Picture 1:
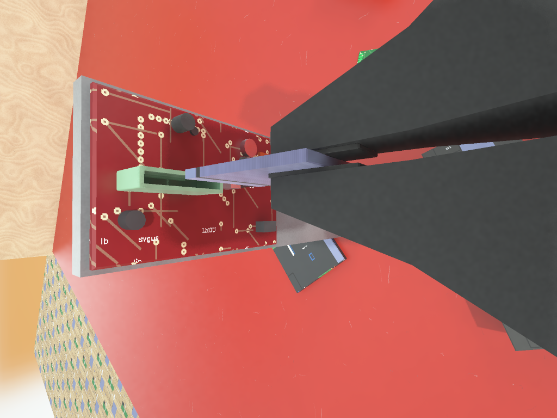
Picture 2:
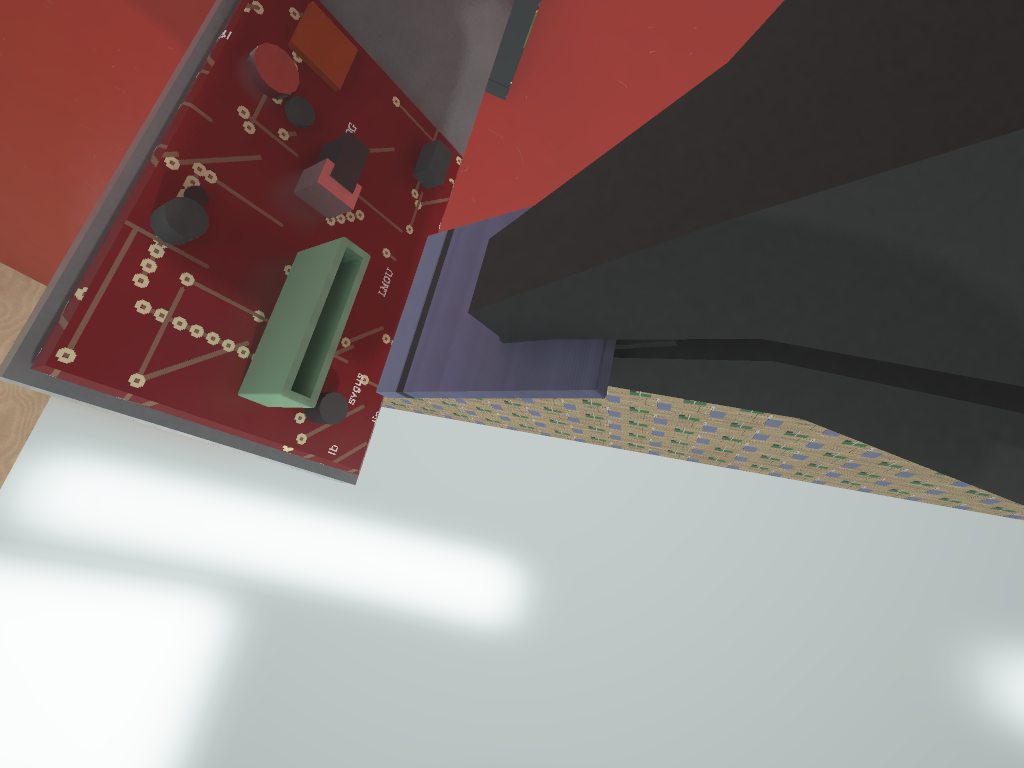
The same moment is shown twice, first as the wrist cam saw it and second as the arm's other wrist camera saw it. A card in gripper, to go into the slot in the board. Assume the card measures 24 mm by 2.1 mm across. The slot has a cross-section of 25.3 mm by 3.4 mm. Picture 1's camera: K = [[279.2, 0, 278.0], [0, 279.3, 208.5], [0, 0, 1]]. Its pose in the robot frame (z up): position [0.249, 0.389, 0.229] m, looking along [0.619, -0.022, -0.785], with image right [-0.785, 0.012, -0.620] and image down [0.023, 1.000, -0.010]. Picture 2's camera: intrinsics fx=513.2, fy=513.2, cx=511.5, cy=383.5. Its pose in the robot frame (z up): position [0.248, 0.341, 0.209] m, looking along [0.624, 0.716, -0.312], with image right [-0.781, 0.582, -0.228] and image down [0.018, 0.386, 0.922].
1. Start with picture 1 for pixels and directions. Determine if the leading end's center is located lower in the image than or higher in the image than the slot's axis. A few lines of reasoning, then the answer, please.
Leading end at x=226, y=179, slot at x=186, y=181
Gap along the axis ≈ 17.9 mm
Pushed straight in, it lands at x=185, y=184
Its miss has a component of 3.0 px toward the bottom of the picture
Scale that way ≈ 3.42 px/mm
Offset = 3.0 / 3.42 = 0.9 mm
Final answer: Lower

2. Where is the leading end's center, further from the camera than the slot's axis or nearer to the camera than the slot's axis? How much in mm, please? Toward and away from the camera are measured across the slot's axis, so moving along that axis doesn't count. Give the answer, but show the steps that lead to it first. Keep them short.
Picture 1: leading end at x=226, y=179, slot at x=186, y=181
Picture 2: leading end at x=408, y=313, slot at x=329, y=319
Let g be the gap along the axis, d the offset away from picture 1's camera, and s the offset downward in picture 1
s ≈ 0.9 mm
In picture 1 it looks 9.5 mm out along the axis: 0.56 g + 0.83 d - 0.01 s = 9.5
In picture 2 it looks 0.9 mm across the axis (down is positive): -0.9 d + 0.43 s = 0.9
Solving: g = 17.8 mm, d = -0.6 mm
Final answer: 0.6 mm nearer

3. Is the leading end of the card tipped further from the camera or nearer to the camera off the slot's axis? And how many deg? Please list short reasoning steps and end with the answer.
If it were straight, the card would be seen about 42° from end-on
It's seen about 42° from end-on
Its rear end leans 42 - 42 = 0°
Final answer: 0°
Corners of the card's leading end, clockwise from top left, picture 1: x=184, y=169, x=257, y=179, x=258, y=186, x=184, y=179
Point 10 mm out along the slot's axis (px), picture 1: x=208, y=178
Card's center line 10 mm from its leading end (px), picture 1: x=254, y=175
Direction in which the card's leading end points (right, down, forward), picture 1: [-0.78, 0.02, 0.62]
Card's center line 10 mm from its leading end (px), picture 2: x=460, y=305
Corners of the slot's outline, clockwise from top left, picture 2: x=346, y=246, x=363, y=258, x=310, y=398, x=290, y=390
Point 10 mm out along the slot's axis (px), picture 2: x=368, y=313
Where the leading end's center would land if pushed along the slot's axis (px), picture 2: x=333, y=325
